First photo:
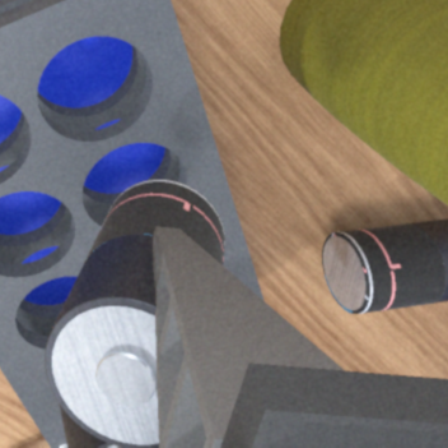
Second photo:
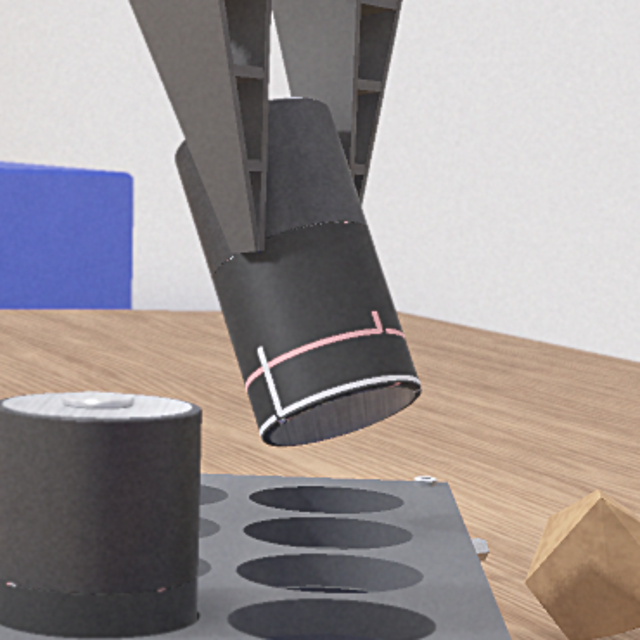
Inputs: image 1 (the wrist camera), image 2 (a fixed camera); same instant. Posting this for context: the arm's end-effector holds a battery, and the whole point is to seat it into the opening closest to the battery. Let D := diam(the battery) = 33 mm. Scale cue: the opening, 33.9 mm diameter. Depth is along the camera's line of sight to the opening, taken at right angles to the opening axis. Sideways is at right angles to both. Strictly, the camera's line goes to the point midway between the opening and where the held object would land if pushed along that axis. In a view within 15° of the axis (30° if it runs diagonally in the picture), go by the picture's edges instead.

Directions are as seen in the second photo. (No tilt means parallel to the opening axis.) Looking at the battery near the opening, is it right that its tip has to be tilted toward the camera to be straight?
No
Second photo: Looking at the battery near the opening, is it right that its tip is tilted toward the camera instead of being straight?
Yes
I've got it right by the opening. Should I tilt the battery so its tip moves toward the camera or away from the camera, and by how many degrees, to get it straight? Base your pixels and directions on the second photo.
Tip away from the camera, 21.8°
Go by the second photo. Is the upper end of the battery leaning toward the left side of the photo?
Yes
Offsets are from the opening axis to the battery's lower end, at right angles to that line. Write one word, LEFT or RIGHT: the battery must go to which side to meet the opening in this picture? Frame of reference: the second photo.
LEFT
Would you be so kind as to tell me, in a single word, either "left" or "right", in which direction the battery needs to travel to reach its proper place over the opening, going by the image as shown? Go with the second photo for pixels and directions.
left
